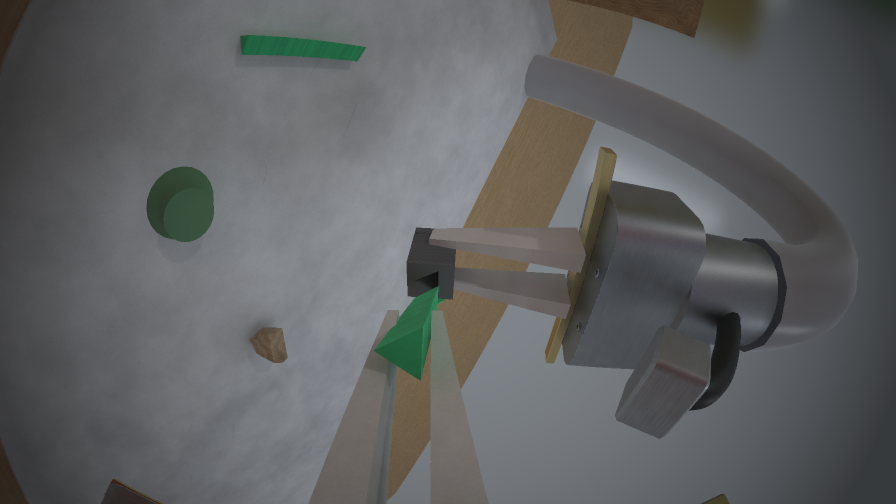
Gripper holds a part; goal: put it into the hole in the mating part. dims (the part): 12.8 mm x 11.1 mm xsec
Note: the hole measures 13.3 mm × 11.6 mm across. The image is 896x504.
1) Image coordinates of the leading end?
x=430, y=298

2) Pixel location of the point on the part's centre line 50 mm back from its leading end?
x=420, y=320

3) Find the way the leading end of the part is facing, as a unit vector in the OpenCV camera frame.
[0.01, -0.01, 1.00]

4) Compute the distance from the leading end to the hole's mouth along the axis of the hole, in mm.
6 mm

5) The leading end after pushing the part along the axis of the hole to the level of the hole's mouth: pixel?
x=431, y=291

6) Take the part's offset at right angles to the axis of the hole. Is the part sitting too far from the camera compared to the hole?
Yes

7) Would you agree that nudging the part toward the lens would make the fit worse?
No

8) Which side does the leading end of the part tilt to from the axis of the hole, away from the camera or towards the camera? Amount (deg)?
Away, 32 deg

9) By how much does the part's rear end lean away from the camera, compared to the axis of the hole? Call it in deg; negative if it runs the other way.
-32
